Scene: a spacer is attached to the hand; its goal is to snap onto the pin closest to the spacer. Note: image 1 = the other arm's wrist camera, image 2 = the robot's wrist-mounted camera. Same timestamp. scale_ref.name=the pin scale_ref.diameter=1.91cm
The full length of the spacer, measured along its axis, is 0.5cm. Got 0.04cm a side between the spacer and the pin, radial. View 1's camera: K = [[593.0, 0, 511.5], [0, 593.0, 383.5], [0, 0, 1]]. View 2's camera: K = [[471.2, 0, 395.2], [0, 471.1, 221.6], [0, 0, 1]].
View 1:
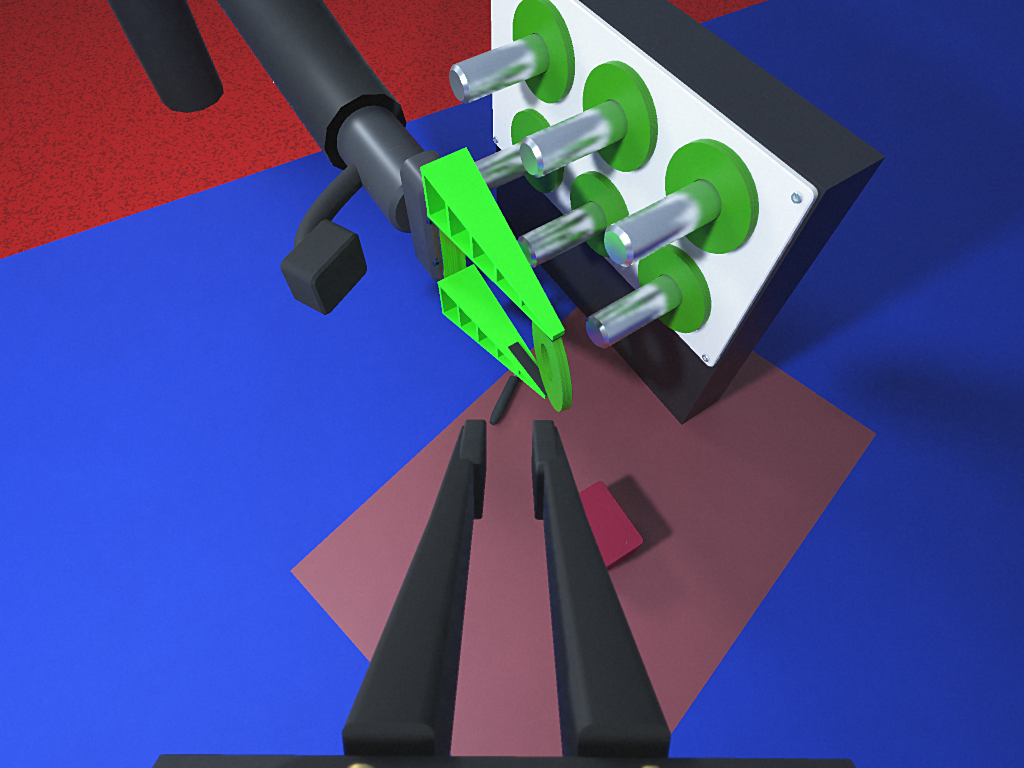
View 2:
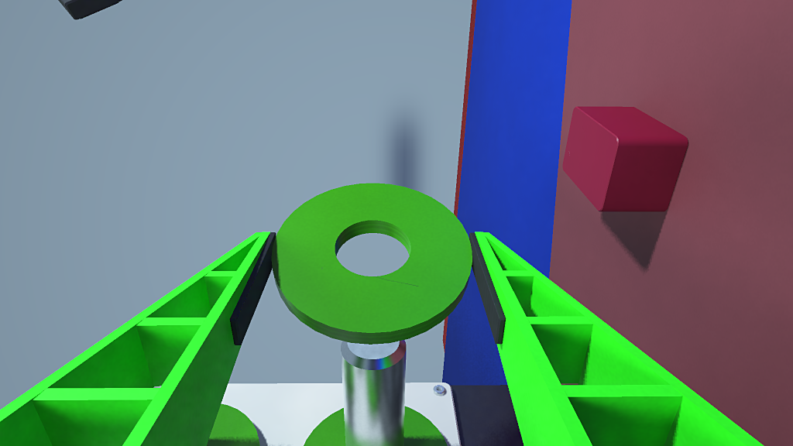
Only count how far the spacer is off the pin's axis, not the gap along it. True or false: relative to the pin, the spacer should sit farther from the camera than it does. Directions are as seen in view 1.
True
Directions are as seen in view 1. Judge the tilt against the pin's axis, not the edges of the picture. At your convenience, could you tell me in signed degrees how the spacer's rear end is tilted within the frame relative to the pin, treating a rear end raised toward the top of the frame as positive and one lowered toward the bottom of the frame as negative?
+16°
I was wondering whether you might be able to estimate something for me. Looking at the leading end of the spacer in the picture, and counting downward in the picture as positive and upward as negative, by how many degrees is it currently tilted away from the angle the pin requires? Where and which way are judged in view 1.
+16°
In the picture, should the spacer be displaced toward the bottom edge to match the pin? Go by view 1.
No
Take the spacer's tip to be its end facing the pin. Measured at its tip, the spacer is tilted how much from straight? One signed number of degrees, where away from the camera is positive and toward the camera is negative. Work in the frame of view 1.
-9°
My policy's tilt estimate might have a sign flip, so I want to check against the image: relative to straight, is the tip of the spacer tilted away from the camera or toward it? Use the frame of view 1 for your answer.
The tip is tilted toward the camera.
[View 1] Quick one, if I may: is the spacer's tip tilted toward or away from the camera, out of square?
Toward
